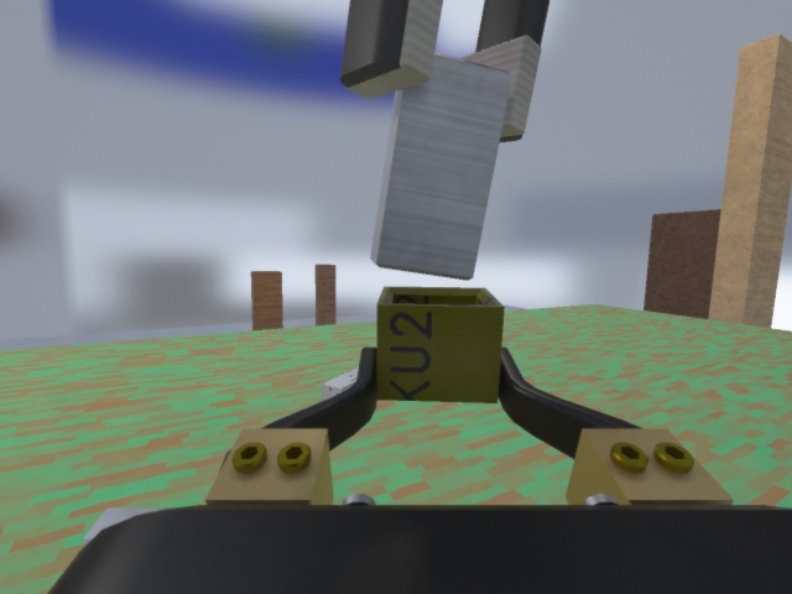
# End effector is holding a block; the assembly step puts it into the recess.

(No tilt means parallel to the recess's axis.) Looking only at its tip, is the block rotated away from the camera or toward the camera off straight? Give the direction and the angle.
Toward the camera, 5°
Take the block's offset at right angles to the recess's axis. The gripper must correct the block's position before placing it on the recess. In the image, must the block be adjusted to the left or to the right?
To the right
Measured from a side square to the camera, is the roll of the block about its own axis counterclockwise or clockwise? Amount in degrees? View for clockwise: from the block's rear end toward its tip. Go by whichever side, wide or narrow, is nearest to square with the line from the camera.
13° counterclockwise
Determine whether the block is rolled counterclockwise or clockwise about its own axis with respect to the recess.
Counterclockwise
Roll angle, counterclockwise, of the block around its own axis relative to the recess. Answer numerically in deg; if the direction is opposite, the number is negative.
+11
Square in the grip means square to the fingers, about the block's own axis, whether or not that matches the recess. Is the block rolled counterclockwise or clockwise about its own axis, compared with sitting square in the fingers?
Clockwise
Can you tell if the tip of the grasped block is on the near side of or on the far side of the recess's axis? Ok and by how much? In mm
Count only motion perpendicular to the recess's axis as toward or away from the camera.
4.6 mm to the near side
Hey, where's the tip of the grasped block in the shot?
[417, 270]
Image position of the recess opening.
[437, 295]
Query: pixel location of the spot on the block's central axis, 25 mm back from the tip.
[433, 179]
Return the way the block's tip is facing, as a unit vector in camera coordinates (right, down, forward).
[-0.16, 0.98, 0.15]
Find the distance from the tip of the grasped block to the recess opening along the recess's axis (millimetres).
7.9
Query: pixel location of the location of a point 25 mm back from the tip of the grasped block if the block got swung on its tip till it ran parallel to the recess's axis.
[419, 177]
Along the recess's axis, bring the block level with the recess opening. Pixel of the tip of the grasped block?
[417, 298]
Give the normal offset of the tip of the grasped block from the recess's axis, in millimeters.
7.3
